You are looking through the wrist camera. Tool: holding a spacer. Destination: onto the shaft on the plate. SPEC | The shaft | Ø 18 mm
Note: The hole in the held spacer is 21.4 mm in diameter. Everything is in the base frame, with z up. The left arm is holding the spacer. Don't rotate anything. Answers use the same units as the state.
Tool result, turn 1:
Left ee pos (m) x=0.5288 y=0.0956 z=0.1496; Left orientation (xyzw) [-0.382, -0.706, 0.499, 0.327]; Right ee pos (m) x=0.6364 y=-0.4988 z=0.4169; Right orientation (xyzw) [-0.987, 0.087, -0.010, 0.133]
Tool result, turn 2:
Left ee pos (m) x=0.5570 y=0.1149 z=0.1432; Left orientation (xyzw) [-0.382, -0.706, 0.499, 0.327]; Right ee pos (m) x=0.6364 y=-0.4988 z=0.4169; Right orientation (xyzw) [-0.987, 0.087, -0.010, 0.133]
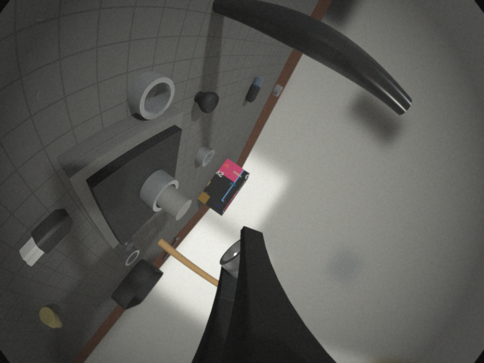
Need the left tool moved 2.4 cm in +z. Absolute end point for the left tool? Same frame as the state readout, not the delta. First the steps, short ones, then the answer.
Now at x=0.5570 y=0.1149 z=0.1432
Move by x=0.0000 y=0.0000 z=0.0240
x: 0.5570 + 0.0000 = 0.5570
y: 0.1149 + 0.0000 = 0.1149
z: 0.1432 + 0.0240 = 0.1672
=> x=0.5570 y=0.1149 z=0.1672
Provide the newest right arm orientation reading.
[-0.987, 0.087, -0.010, 0.133]
